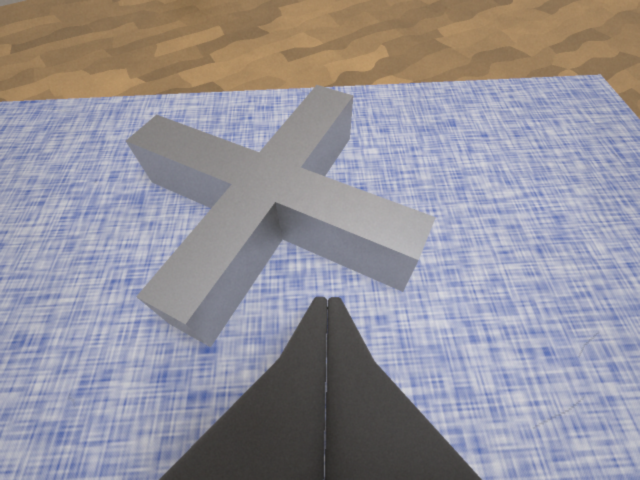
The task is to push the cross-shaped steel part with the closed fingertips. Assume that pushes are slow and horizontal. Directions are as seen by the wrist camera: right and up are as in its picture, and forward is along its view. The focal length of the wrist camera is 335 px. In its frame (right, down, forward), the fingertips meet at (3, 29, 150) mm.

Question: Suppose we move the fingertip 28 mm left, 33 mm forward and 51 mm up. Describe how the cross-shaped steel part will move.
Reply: It slides along with almost no turn.

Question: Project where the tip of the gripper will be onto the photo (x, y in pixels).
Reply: (274, 200)
